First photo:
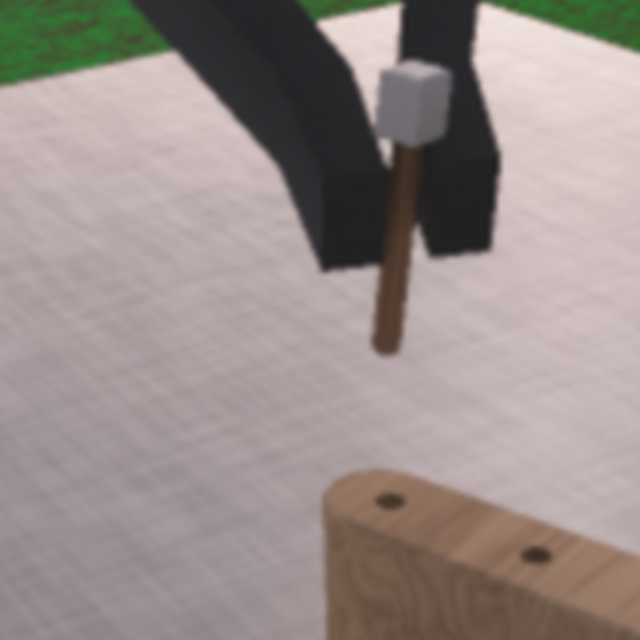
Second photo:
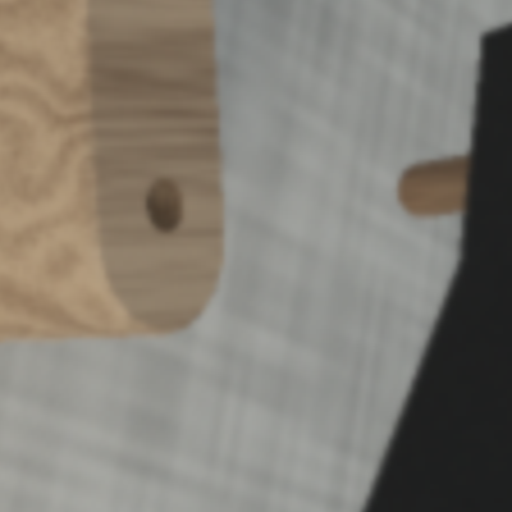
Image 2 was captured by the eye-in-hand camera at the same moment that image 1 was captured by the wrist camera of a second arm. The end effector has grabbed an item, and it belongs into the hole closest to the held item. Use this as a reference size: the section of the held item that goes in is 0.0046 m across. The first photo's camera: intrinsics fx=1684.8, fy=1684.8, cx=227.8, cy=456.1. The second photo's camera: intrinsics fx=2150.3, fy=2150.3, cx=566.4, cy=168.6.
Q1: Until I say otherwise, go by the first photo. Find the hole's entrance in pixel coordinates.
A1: (390, 501)
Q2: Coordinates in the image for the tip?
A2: (385, 355)
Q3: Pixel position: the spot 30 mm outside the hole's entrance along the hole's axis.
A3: (389, 327)
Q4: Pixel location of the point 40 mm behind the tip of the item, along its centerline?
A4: (413, 93)
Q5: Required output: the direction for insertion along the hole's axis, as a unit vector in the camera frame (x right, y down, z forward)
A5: [0.05, 0.87, 0.49]
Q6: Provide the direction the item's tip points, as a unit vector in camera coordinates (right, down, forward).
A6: [-0.05, 0.88, 0.48]
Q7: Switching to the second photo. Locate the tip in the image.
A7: (403, 193)
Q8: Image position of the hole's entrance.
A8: (165, 205)
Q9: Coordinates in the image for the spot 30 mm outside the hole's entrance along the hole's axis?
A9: (446, 183)
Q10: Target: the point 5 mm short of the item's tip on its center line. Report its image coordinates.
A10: (450, 185)
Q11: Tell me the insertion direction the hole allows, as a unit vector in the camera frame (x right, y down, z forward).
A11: [-0.86, 0.07, 0.50]
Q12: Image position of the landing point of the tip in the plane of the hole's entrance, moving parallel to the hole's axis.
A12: (168, 211)
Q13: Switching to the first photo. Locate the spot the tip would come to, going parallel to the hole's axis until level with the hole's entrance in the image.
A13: (386, 501)
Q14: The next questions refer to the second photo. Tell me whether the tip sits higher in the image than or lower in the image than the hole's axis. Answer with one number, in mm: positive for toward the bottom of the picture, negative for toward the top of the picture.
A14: 1
